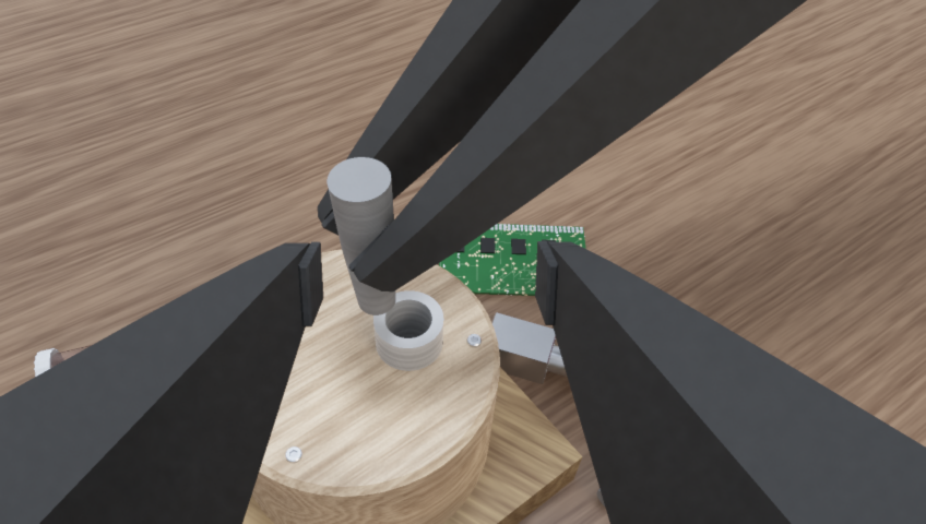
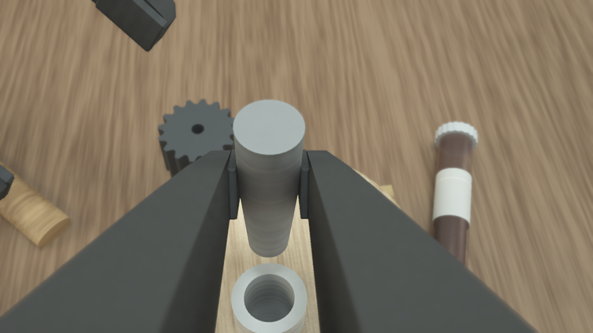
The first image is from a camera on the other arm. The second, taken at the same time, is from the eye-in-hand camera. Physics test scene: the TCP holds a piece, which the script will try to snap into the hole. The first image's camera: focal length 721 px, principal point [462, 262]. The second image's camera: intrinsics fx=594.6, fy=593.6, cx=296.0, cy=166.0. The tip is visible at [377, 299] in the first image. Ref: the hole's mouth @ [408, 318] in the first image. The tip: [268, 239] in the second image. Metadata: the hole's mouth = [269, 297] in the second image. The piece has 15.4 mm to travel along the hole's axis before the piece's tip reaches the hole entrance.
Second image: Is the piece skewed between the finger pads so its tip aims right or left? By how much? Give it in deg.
Left, 1°
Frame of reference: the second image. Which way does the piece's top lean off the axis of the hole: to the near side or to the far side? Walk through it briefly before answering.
If it were straight, the piece would be seen about 28° from end-on
It's seen about 29° from end-on
Its top leans 29 - 28 = 1° to the far side, so its tip points to the near side
Final answer: Far side
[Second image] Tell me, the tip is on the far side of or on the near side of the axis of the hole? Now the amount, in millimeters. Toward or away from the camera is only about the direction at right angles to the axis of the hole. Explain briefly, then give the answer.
The second image: tip at [268, 239], hole at [269, 297]
The first image: tip at [377, 299], hole at [408, 318]
Let g be the gap along the axis, d the offset away from the second image's camera, and s the offset to the right in the second image
s ≈ 0.1 mm
In the second image it looks 14.4 mm out along the axis: 0.38 g + 0.93 d = 14.4
In the first image it looks 5.4 mm out along the axis: 0.57 g - 0.39 d + 0.72 s = 5.4
Solving: g = 15.6 mm, d = 9.1 mm
Final answer: Far side, 9.1 mm
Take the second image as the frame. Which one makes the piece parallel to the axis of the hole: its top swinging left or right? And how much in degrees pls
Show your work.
Tip at [268, 239]
30 mm back along its center line: [268, 170]
If it were straight, that would be at [267, 174]
The difference has a component of 2.0 px right
At about 4.67 px/mm, that's 2.0 / 4.67 = 0.4 mm
Its top leans asin(0.4 / 30) = 1° that way, so its tip points left
Final answer: Left, 1°
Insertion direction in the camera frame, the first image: [-0.04, 0.64, 0.77]
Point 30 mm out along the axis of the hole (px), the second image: [268, 246]
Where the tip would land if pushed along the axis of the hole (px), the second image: [269, 265]
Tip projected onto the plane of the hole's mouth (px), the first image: [379, 332]
